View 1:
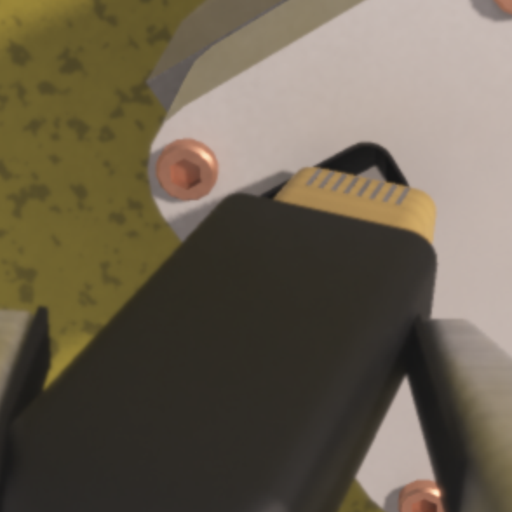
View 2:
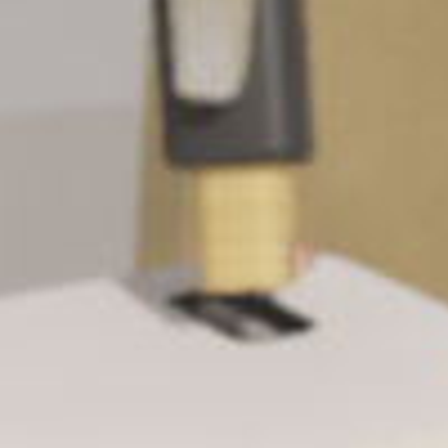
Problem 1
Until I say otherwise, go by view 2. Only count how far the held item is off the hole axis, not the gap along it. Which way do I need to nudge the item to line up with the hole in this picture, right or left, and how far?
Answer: Left, 1.0 mm

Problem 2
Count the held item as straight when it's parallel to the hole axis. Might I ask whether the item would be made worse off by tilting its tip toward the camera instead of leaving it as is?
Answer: Yes

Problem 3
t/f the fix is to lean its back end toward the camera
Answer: true

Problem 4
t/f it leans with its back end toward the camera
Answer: false

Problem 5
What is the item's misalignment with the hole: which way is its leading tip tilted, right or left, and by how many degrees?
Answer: Right, 2 degrees

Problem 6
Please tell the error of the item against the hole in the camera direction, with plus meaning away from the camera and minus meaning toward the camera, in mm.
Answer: -3.5 mm

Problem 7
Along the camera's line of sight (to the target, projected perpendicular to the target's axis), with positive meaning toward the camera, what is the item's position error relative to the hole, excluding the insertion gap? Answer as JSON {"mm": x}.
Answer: {"mm": 3.5}
